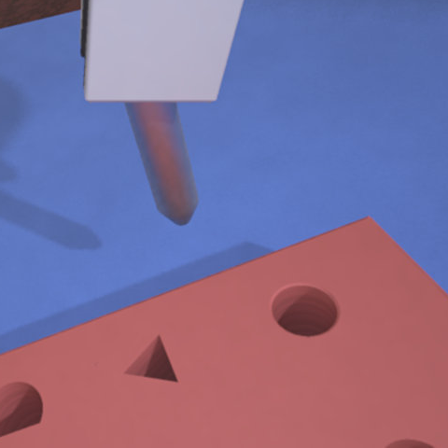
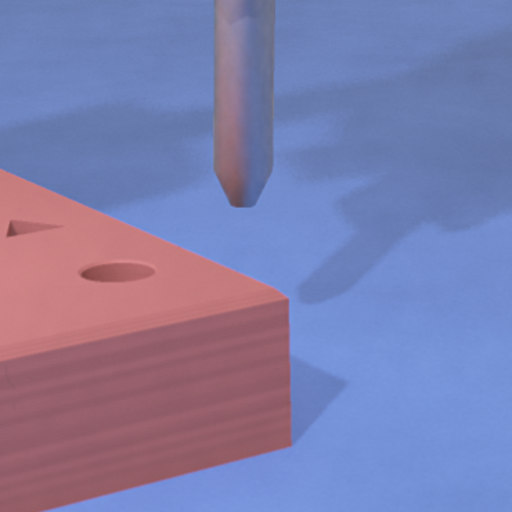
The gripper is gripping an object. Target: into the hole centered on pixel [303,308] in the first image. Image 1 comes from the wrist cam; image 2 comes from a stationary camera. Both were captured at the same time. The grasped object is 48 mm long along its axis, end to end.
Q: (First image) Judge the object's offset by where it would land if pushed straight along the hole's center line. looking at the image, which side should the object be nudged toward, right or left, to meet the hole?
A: right

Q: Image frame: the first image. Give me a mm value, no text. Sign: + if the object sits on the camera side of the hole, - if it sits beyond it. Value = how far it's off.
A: -23.1

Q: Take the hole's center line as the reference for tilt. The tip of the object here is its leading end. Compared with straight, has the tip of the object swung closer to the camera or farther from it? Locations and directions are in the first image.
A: closer

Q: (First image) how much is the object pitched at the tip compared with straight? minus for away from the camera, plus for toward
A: +2°
